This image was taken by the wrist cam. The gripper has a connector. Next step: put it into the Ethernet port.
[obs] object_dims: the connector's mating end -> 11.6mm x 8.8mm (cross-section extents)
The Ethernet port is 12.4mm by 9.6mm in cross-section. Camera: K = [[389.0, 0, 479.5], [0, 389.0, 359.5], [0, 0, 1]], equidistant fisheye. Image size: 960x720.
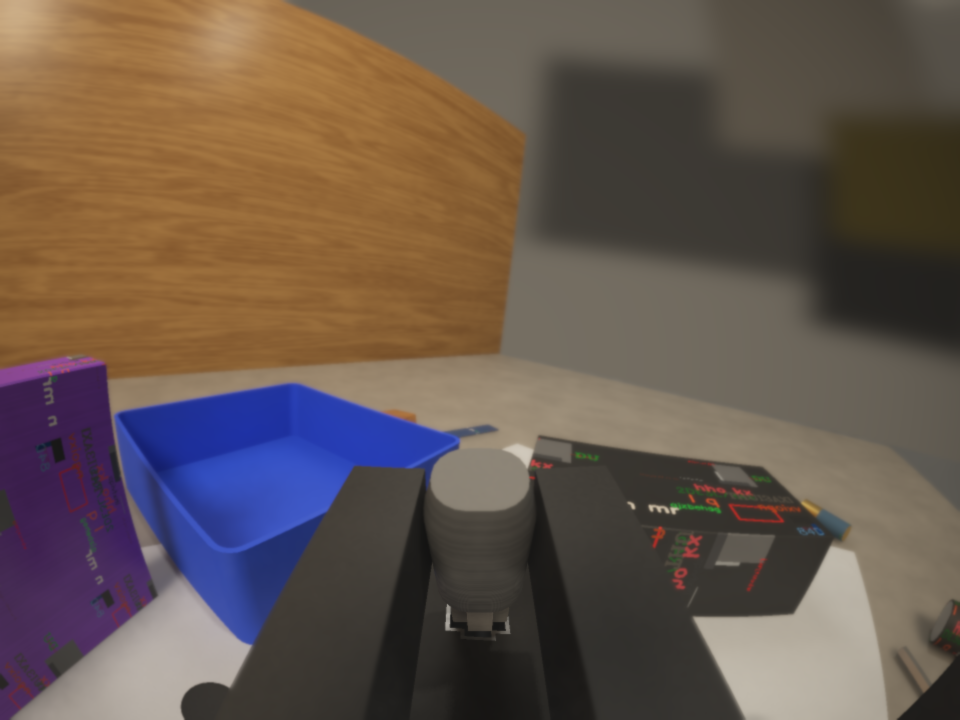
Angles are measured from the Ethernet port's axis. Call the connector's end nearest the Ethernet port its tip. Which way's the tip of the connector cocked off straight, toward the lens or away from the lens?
Away
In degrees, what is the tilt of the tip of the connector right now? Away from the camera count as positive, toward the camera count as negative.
+23.3°
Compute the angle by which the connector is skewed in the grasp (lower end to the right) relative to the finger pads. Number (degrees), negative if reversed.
0.0
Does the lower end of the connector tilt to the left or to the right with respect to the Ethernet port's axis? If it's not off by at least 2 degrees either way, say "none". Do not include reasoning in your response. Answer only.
right
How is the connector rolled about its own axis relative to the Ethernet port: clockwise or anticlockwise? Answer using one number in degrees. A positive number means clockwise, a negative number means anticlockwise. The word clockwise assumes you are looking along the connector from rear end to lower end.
0.0
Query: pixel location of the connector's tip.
(480, 609)
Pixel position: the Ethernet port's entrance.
(477, 618)
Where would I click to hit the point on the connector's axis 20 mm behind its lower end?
(480, 570)
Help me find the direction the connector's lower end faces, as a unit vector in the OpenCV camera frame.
[0.00, 0.85, 0.53]
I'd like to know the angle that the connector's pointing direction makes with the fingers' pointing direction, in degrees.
71.8 degrees
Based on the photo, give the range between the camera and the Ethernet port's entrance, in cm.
9.4 cm
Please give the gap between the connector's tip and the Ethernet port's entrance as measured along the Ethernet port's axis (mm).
3 mm
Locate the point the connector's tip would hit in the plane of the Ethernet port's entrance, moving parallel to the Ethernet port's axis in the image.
(478, 618)
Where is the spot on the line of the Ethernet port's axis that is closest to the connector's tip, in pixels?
(479, 608)
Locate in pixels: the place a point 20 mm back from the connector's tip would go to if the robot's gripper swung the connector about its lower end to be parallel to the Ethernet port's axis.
(492, 540)
